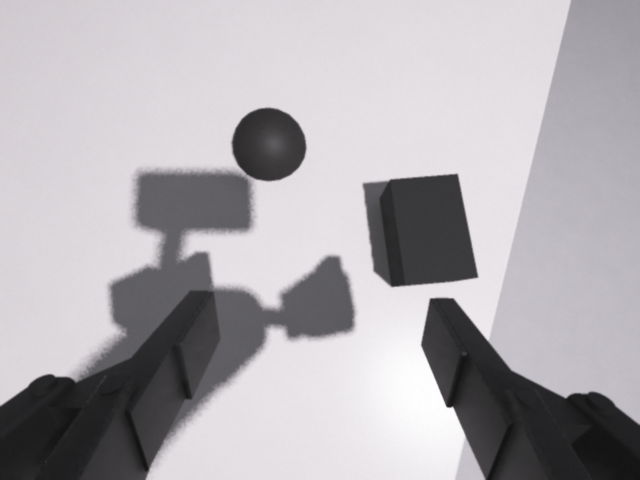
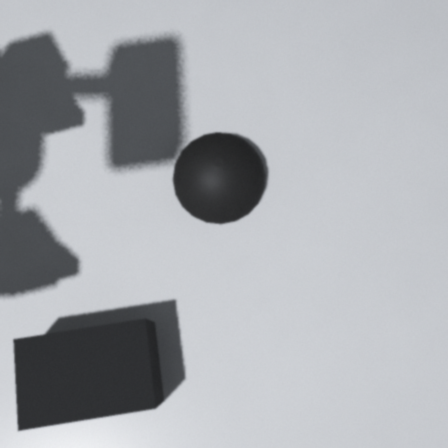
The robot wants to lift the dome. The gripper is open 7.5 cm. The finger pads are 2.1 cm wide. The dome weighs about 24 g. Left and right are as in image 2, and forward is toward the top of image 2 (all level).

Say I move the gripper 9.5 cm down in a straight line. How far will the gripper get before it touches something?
About 8.2 cm
